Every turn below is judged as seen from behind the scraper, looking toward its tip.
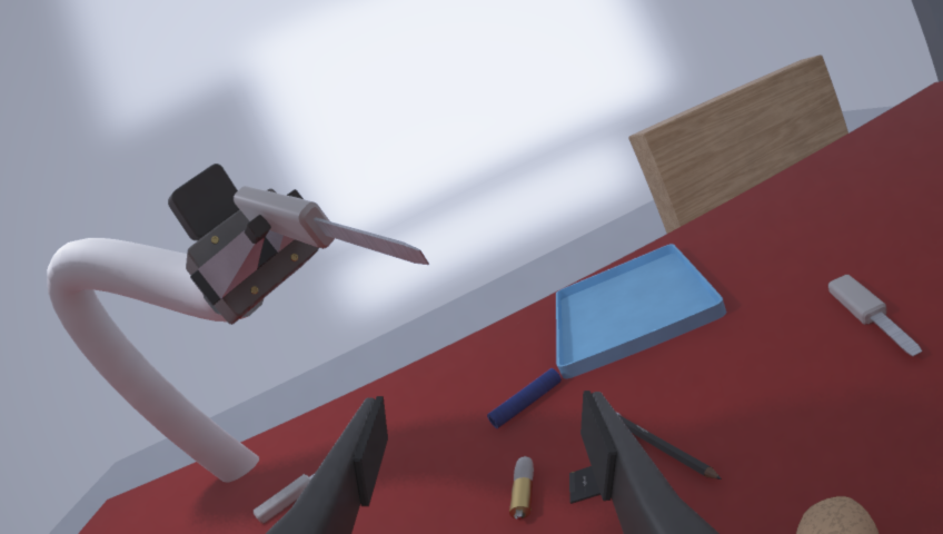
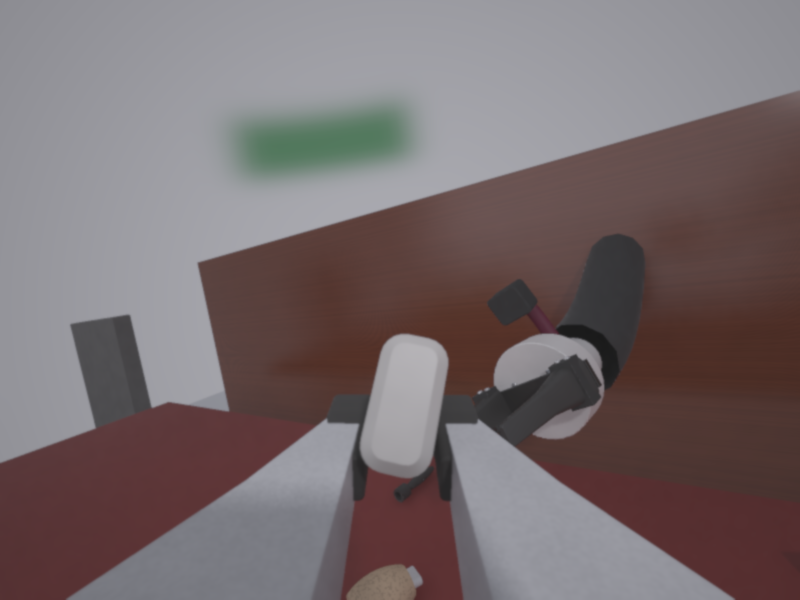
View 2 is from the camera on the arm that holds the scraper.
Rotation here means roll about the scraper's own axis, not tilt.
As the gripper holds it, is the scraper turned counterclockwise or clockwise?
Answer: clockwise
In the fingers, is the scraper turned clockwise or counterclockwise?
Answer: clockwise
